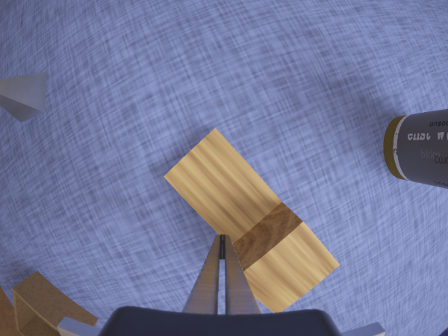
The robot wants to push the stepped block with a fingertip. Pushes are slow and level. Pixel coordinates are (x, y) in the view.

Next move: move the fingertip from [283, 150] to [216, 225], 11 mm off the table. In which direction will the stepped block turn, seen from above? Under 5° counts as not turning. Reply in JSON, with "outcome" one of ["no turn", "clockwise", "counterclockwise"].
{"outcome": "counterclockwise"}
